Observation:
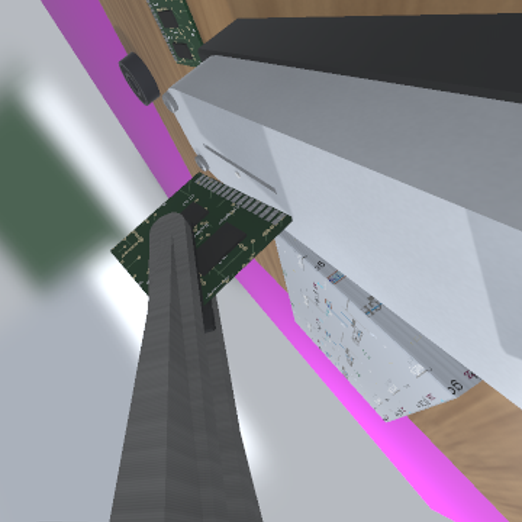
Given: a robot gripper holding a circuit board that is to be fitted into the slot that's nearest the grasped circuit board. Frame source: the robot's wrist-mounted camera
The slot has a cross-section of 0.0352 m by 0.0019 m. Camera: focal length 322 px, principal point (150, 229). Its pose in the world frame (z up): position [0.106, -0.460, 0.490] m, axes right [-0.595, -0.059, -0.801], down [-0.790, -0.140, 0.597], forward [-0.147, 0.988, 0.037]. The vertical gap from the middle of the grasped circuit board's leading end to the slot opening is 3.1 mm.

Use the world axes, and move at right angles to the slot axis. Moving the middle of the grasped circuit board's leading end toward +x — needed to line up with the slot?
yes
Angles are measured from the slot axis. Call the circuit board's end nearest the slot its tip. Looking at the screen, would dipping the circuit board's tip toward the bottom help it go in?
Yes
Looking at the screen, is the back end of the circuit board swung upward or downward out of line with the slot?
downward
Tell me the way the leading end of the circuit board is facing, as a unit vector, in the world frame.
[0.07, 0.16, -0.98]
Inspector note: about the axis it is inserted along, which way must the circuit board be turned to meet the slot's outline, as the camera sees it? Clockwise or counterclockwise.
counterclockwise
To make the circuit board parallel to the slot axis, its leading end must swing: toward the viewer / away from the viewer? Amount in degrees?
toward, 9 deg
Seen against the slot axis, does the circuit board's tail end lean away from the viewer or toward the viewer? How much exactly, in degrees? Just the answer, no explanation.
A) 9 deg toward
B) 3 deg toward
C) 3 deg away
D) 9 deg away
A
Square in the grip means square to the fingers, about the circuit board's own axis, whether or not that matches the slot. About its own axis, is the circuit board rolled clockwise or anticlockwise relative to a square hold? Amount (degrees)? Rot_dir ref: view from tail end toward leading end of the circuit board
clockwise, 3 deg
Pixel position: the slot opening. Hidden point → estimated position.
(233, 164)
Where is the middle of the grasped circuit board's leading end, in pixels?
(239, 192)
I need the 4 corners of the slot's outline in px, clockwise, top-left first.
(202, 142), (274, 188), (277, 194), (204, 147)
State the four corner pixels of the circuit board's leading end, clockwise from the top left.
(199, 171), (292, 216), (293, 220), (201, 175)
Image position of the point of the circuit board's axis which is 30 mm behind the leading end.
(158, 266)
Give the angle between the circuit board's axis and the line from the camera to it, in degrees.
68 deg
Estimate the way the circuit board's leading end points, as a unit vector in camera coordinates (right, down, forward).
[0.74, -0.66, 0.12]
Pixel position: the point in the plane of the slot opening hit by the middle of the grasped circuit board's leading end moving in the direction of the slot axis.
(249, 185)
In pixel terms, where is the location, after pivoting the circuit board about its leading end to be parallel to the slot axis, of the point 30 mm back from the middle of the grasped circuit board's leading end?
(151, 257)
